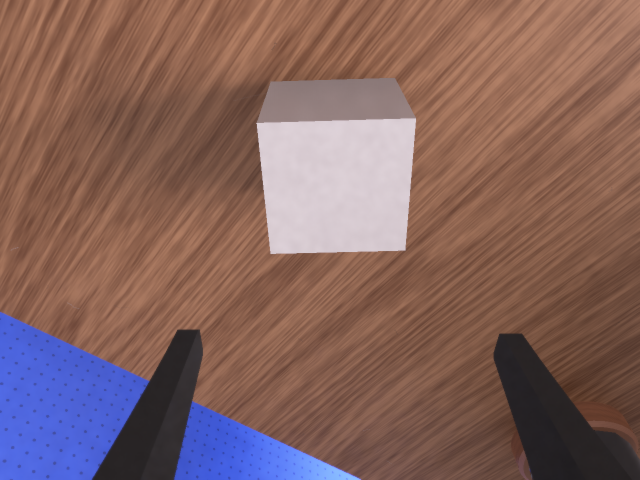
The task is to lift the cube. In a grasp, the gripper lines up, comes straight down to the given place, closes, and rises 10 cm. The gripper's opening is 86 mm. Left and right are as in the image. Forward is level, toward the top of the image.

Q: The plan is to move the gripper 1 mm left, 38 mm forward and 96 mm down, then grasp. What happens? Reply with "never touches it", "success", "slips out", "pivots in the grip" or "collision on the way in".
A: success

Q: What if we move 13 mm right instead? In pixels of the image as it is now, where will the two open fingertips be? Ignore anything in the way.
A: [246, 340] and [541, 343]

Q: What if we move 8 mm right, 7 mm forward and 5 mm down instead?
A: [228, 309] and [522, 312]
